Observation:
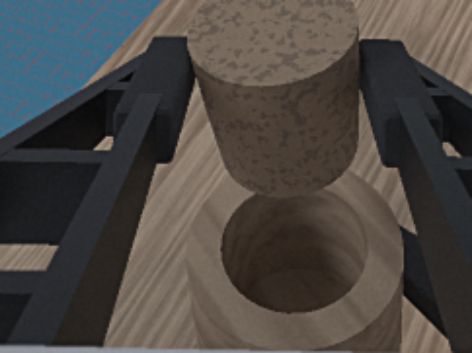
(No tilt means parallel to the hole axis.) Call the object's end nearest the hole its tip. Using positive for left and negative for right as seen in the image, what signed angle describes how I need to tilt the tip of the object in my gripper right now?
4°
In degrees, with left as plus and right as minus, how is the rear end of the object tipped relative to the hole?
+4°
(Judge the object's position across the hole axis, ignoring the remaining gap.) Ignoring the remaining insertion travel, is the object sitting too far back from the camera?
Yes.
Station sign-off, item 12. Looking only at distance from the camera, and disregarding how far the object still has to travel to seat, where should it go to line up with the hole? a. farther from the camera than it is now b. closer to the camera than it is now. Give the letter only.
b
